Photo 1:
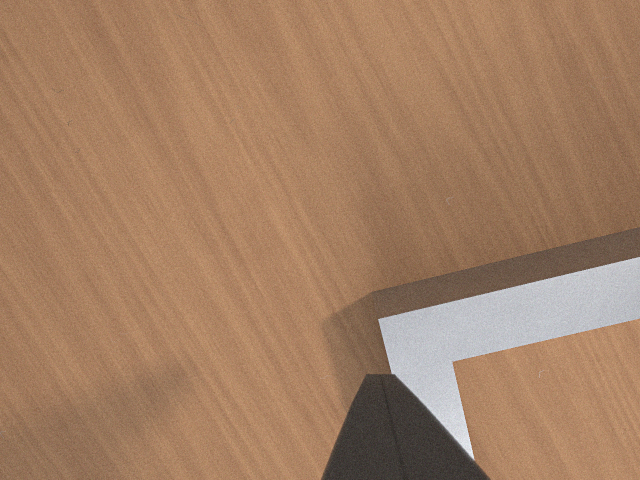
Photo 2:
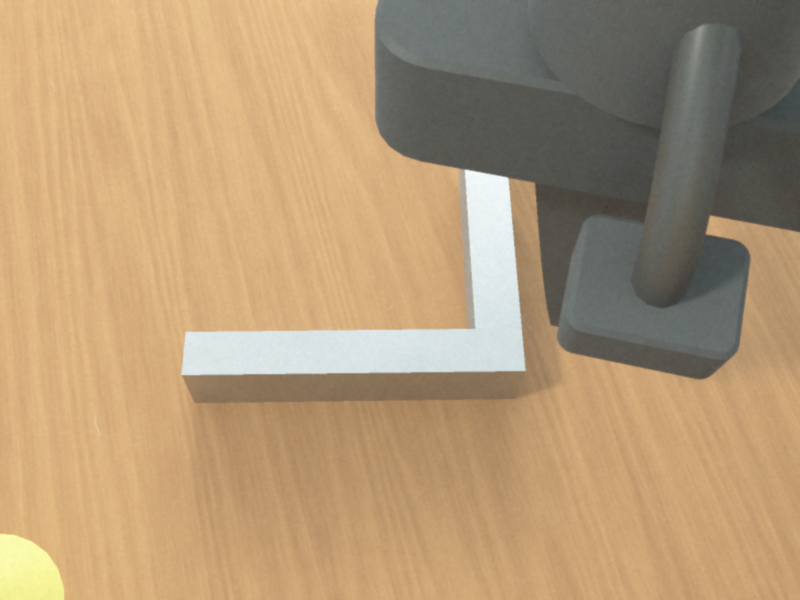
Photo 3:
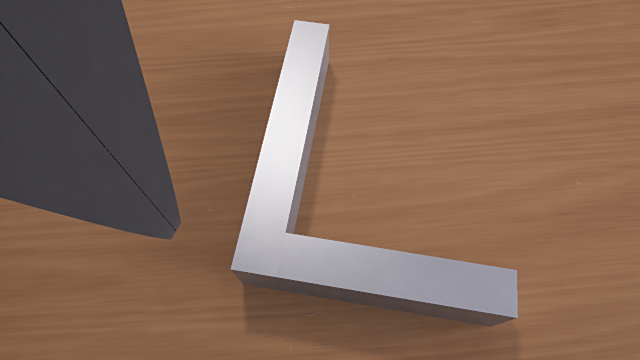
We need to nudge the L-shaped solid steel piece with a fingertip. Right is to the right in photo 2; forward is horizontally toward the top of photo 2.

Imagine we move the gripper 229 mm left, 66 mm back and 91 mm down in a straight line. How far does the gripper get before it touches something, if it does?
All the way
